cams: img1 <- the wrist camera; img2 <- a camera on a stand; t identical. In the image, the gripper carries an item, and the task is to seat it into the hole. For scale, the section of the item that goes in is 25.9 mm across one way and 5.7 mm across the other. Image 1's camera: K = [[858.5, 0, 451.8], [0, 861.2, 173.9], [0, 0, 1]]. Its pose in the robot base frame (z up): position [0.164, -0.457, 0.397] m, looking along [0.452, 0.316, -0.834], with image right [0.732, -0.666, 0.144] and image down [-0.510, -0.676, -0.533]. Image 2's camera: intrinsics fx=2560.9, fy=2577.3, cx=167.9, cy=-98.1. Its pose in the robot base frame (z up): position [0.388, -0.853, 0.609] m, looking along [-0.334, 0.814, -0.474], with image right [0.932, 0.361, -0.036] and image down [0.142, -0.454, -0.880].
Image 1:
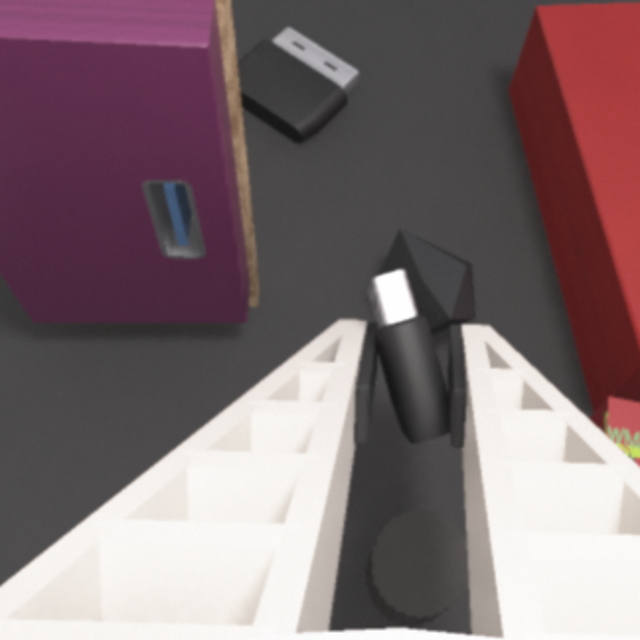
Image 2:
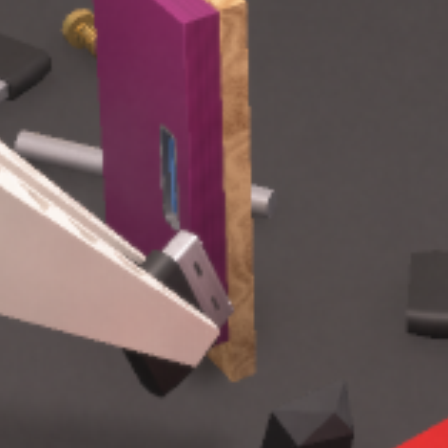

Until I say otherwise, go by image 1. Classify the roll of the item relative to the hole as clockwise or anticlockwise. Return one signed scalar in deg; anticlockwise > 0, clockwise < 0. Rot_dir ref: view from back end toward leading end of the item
5
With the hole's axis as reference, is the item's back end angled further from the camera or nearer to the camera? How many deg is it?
Further, 19 degrees
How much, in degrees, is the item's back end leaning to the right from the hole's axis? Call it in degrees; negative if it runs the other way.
17
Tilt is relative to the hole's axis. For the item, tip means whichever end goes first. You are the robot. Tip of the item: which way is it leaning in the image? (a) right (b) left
b
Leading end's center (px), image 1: (384, 280)
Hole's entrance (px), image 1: (176, 222)
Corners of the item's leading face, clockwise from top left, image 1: (371, 278), (404, 268), (395, 282), (367, 290)
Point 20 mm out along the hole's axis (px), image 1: (162, 328)
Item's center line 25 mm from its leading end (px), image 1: (424, 421)
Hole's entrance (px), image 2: (169, 178)
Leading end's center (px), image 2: (208, 270)
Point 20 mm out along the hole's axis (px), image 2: (96, 204)
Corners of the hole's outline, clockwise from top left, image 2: (161, 126), (173, 138), (177, 229), (165, 217)
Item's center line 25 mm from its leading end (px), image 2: (138, 349)
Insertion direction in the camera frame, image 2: [0.86, -0.27, 0.43]
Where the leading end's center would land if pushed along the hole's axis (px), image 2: (249, 254)
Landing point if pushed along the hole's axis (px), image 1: (383, 225)
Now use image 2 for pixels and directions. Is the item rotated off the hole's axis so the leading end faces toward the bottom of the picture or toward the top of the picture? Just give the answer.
Up
